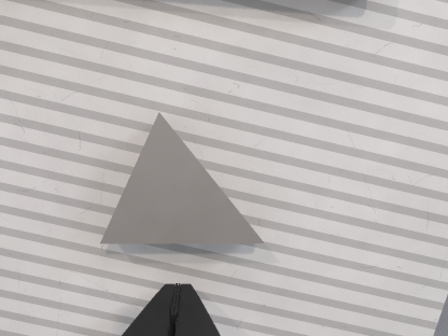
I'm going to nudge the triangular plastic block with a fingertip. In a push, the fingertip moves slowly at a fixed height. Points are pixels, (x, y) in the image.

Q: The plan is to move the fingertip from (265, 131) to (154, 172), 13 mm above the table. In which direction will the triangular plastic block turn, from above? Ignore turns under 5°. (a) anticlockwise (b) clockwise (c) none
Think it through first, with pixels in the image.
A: In the image, it goes mostly left.
The center of mass is at (175, 198).
The push's line passes above the center of mass.
Pushing left, above the center of mass, turns it counterclockwise.
Answer: a
